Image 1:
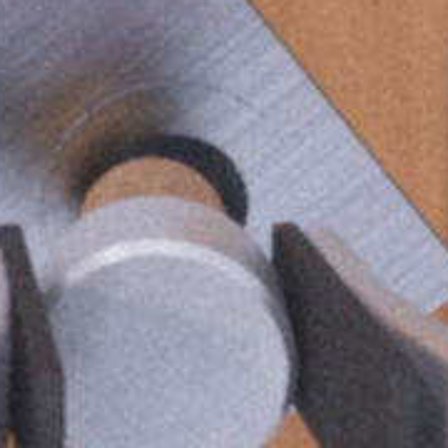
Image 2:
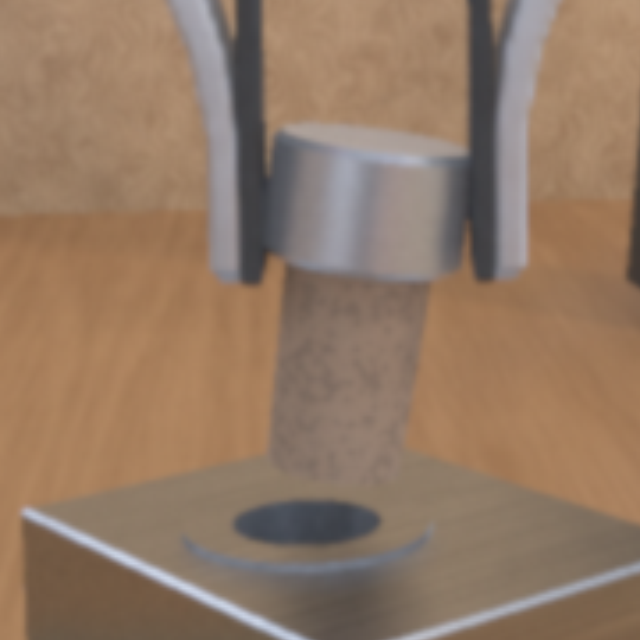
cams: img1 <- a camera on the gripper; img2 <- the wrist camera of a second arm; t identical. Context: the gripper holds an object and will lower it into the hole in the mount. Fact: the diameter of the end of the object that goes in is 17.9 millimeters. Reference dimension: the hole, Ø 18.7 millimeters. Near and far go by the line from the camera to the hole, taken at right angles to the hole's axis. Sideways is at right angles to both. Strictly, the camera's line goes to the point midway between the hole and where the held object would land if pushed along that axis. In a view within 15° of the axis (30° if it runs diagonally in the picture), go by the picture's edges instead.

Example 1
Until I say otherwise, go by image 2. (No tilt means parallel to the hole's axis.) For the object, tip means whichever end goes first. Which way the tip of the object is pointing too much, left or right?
It points too much to the left.

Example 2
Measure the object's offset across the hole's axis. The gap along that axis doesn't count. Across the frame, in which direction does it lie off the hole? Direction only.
right

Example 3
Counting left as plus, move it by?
3.4 mm
